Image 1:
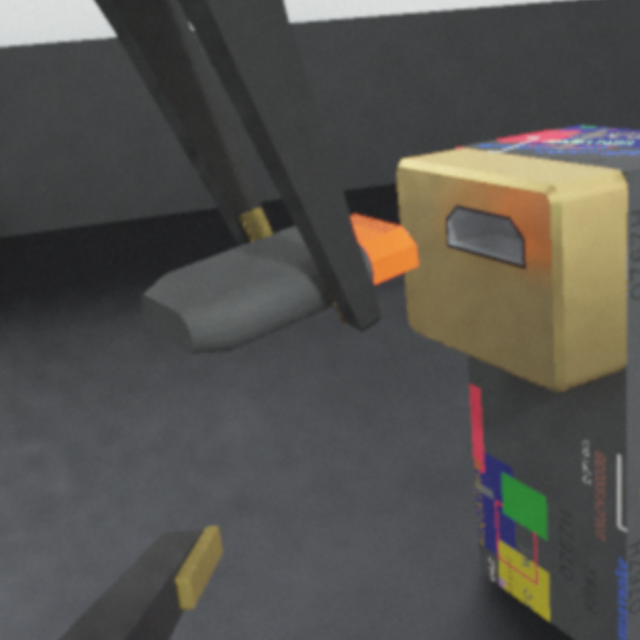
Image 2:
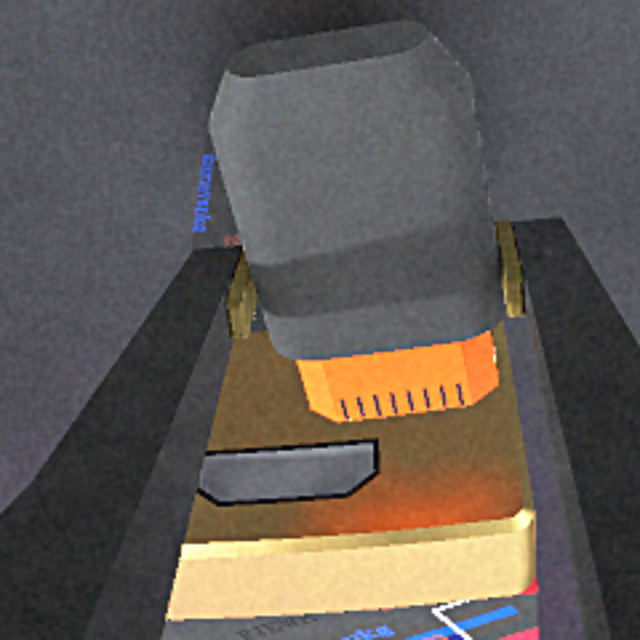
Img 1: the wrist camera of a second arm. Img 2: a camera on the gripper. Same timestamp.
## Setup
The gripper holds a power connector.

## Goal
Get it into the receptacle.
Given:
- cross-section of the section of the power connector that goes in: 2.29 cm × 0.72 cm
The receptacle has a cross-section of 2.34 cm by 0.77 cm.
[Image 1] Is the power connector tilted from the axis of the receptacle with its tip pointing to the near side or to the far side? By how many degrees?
Far side, 2°

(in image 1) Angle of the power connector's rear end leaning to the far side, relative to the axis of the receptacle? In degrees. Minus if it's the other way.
-2

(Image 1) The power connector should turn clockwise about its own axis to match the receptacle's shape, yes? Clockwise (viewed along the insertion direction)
No

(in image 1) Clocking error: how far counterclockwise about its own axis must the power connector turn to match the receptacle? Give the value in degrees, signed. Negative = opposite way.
2

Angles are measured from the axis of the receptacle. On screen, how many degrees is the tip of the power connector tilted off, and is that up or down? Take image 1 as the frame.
8°, up

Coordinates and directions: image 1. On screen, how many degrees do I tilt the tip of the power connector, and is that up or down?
8°, down

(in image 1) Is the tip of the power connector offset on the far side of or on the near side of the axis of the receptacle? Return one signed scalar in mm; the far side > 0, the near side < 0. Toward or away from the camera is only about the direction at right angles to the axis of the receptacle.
16.4

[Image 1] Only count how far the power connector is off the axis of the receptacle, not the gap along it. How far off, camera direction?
16.4 mm too far from the camera.
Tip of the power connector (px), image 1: [381, 237]
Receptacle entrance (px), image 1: [483, 234]
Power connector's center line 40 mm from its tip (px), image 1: [203, 308]
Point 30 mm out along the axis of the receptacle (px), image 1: [347, 266]
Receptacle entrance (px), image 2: [283, 473]
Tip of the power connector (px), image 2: [404, 395]
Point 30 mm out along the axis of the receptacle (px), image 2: [241, 315]
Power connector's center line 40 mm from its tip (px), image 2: [340, 111]
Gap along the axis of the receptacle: 12.7 mm
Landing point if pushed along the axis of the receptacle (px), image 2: [413, 457]
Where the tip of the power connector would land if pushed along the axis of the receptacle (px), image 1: [434, 225]

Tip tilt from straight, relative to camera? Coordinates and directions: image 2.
8° toward the camera.

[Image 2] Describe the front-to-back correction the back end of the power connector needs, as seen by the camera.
Leaning toward the camera
